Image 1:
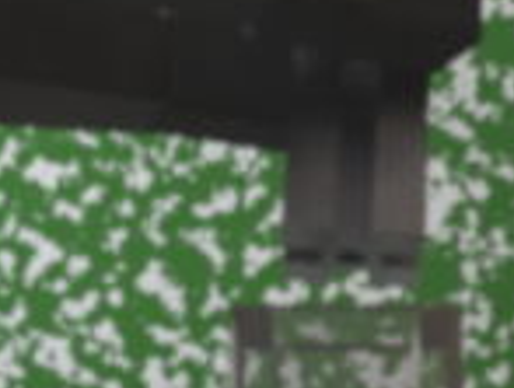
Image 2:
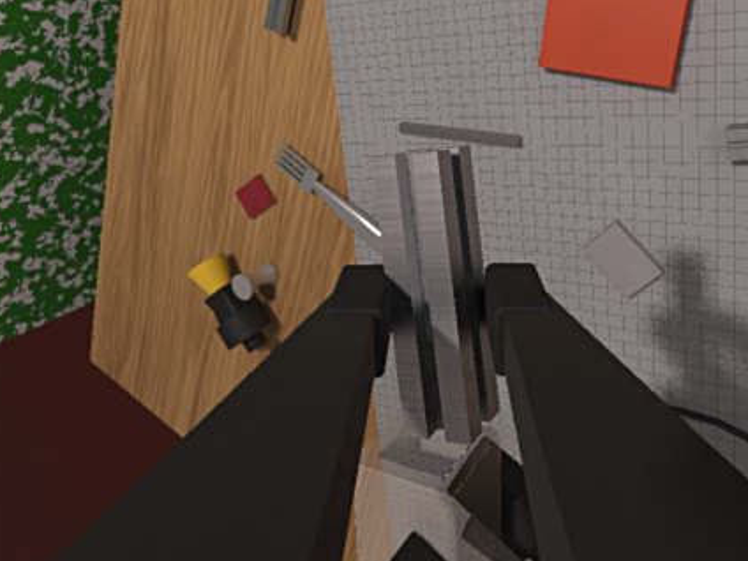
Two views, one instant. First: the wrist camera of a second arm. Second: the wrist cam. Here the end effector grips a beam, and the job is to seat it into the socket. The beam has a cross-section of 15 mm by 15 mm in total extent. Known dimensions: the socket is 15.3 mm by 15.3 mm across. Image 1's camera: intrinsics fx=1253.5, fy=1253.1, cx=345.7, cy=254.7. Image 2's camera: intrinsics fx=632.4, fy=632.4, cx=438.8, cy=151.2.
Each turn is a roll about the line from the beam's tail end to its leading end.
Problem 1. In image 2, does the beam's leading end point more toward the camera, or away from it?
Away
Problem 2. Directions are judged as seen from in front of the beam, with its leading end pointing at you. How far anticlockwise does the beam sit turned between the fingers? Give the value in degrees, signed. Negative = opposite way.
+28
